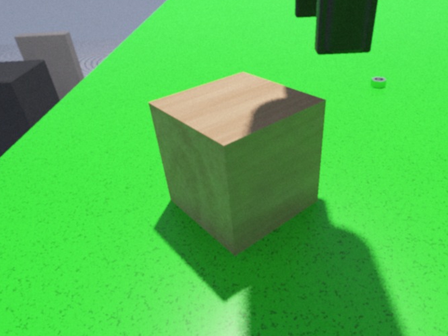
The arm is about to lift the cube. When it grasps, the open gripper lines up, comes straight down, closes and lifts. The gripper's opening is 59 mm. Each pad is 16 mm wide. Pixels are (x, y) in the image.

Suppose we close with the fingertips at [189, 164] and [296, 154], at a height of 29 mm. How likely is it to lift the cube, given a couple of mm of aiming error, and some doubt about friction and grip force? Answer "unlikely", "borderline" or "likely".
unlikely
